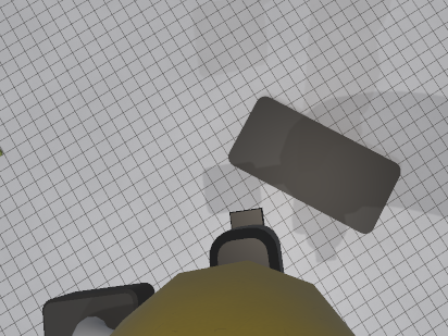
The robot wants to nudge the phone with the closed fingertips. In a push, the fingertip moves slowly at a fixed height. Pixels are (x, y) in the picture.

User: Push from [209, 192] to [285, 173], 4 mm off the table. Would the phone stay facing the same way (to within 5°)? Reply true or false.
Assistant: false
